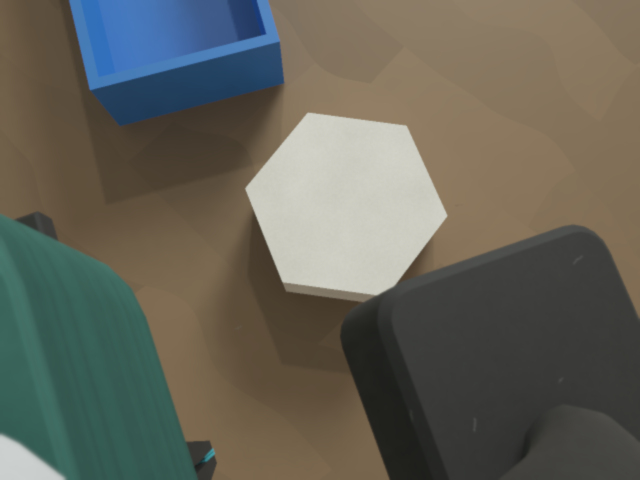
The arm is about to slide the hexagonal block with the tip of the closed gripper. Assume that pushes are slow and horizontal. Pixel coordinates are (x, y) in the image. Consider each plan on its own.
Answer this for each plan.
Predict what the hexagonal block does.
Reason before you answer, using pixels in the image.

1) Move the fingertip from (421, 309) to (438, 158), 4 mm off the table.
Center of mass: (344, 211)
Looking along the push, its line passes 35 mm right of the center of mass.
Pushing on the right turns it counterclockwise.
Answer: It slides, and turns counterclockwise by about 20° (seen from above).

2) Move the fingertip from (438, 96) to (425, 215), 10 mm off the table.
Center of mass: (344, 211)
Looking along the push, its line passes 32 mm left of the center of mass.
Pushing on the left turns it clockwise.
Answer: It slides, and turns clockwise by about 10° (seen from above).
